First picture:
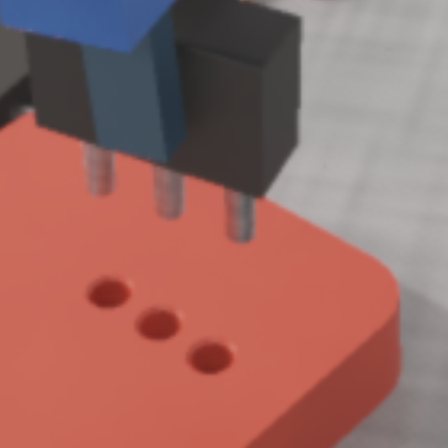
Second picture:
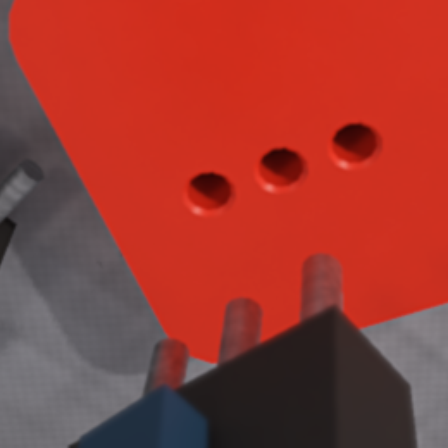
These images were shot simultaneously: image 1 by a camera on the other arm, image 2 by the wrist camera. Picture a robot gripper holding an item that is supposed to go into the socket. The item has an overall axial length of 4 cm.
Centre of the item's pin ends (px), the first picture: (170, 209)
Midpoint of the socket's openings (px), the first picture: (159, 322)
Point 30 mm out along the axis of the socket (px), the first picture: (140, 185)
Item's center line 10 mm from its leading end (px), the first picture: (168, 162)
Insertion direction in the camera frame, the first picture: [0.04, 0.78, 0.62]
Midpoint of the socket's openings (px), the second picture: (281, 170)
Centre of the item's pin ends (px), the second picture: (243, 312)
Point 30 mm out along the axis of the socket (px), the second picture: (292, 304)
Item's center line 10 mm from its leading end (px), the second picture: (236, 375)
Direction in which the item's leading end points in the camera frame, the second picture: [0.09, -0.42, 0.90]
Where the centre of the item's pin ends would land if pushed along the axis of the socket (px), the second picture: (242, 183)
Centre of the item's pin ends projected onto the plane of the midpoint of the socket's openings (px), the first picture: (187, 339)
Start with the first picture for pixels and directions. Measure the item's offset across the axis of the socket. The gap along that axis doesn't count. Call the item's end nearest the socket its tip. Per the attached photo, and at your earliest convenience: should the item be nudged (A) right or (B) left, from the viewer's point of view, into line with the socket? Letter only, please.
B
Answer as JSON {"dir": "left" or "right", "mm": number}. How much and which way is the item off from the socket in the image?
{"dir": "right", "mm": 4.2}
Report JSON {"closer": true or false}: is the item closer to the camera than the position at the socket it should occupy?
{"closer": true}
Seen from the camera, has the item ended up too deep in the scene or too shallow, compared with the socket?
Too shallow
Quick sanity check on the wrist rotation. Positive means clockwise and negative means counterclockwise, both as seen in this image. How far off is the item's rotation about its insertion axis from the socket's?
-18°
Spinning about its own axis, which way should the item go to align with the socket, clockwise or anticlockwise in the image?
It should go clockwise.
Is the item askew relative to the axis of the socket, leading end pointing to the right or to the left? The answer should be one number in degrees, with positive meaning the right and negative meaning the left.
-3
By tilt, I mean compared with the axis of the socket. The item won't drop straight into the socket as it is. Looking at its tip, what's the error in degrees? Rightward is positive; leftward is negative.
-3°
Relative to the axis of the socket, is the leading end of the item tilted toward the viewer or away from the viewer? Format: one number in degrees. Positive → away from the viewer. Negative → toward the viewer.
5
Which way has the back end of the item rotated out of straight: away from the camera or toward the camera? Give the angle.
Toward the camera, 5°
